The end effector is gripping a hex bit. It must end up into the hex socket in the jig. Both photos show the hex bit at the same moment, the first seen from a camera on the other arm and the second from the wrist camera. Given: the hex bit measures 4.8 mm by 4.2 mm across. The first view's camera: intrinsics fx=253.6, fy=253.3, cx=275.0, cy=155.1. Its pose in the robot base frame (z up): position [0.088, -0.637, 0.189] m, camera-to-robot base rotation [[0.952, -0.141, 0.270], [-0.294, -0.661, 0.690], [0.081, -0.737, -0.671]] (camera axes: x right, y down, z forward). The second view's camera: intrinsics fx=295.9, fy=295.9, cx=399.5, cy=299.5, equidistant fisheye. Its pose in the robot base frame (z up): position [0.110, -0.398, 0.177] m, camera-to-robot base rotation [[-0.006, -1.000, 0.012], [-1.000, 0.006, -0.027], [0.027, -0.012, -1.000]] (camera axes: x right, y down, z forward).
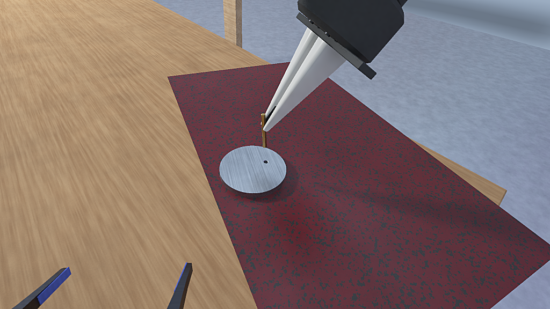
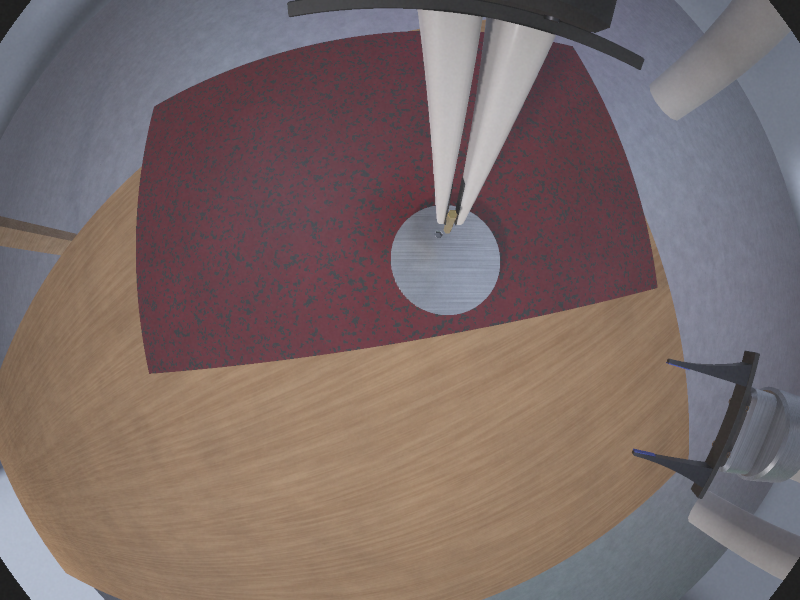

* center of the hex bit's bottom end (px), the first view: (264, 146)
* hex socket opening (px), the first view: (265, 161)
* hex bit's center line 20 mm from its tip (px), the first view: (264, 131)
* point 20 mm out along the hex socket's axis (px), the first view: (266, 149)
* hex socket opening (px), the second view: (438, 234)
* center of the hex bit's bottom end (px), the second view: (447, 230)
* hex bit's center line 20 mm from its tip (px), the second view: (449, 223)
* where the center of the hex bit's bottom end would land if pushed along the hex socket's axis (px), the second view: (440, 238)
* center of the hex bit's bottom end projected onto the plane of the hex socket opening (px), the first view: (263, 162)
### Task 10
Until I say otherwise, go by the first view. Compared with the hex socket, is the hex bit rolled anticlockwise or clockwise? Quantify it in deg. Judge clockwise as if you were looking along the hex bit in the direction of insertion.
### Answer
Unclear from this view: probably between 30° clockwise and 5° anticlockwise. A closer look or another angle would help.
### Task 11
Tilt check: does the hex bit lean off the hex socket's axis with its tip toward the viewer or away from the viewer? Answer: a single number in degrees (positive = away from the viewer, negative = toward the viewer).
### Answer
-6
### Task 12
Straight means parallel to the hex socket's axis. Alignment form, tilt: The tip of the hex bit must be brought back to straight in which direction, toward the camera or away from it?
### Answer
The tip must be brought back 6° away from the camera.
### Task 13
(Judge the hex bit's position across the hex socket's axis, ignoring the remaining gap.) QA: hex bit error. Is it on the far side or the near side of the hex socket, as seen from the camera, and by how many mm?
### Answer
Near side, 2.3 mm
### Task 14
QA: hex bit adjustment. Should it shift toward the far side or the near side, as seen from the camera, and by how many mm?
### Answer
Far side, 2.3 mm
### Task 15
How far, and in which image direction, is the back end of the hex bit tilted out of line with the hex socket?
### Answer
6° to the left
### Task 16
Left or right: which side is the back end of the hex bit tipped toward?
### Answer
Left
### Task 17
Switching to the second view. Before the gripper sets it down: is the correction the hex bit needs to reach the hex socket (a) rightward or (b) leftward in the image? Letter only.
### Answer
b
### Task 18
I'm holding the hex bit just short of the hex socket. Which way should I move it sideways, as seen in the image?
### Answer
Left.
